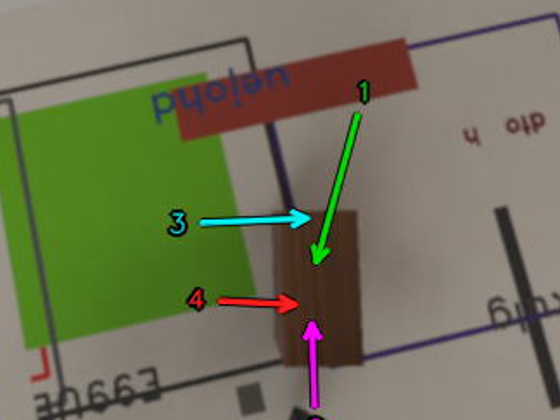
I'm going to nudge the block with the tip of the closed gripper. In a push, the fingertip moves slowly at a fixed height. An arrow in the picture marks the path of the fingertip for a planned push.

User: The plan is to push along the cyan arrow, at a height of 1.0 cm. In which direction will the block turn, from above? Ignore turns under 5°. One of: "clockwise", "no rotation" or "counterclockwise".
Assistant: clockwise

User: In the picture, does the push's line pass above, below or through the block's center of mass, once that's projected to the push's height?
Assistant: Above it

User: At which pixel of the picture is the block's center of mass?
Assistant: (312, 279)

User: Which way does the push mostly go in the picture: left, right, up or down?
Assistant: right
